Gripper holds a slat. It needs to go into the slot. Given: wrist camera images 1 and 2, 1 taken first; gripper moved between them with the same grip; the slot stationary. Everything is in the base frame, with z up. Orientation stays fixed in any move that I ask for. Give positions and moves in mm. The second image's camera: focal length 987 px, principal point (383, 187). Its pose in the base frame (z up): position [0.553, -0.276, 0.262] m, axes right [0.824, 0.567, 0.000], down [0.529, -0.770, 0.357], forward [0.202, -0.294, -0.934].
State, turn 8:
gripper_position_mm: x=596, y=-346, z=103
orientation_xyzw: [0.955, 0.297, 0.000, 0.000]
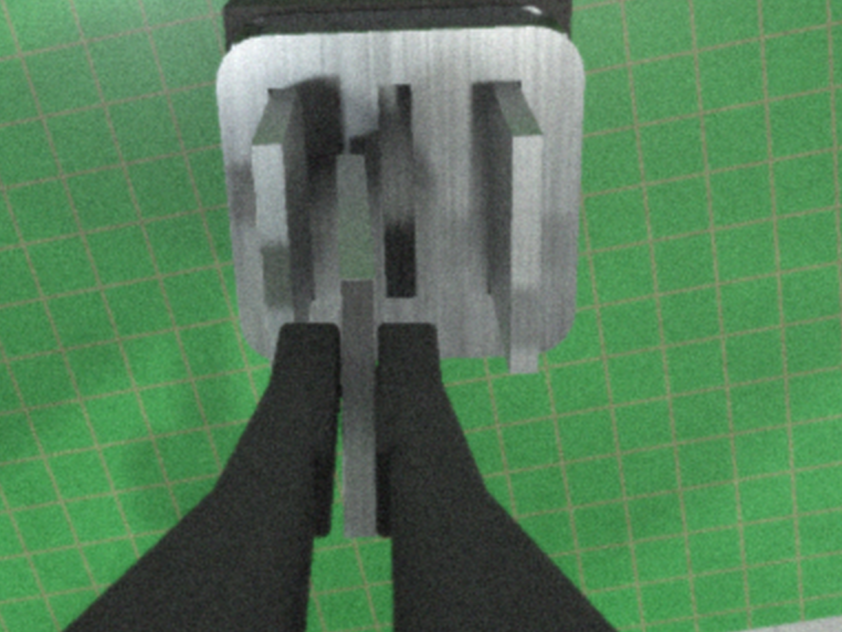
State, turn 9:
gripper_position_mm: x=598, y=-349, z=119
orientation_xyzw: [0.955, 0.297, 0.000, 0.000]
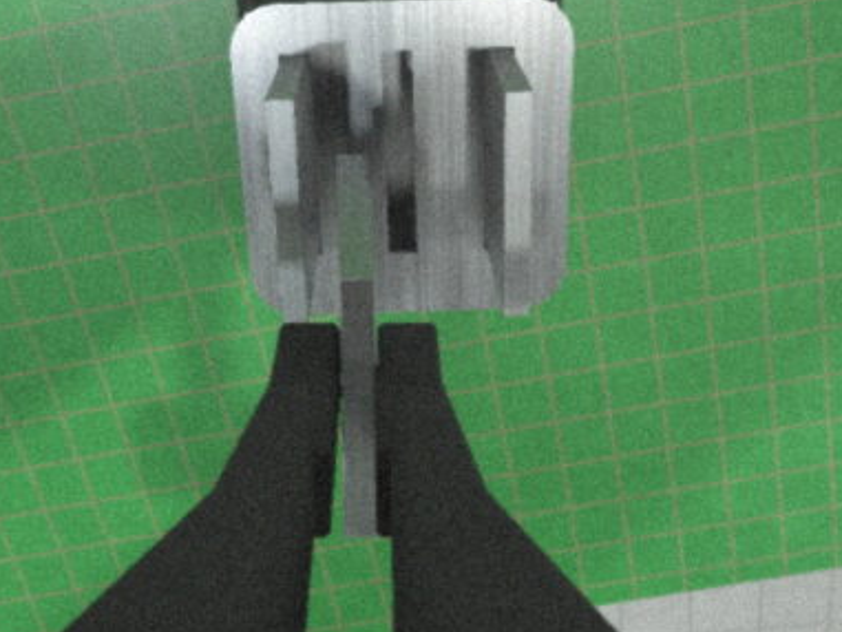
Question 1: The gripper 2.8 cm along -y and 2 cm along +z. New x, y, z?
x=598, y=-377, z=139

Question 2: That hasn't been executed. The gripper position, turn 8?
x=596, y=-346, z=103

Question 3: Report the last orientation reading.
[0.955, 0.297, 0.000, 0.000]

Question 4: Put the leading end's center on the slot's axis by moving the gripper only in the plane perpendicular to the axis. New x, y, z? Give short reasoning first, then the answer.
Now at x=598, y=-349, z=119
Move by x=0, y=17, z=0
x: 598 + 0 = 598
y: -349 + 17 = -332
z: 119 + 0 = 119
Answer: x=598, y=-332, z=119
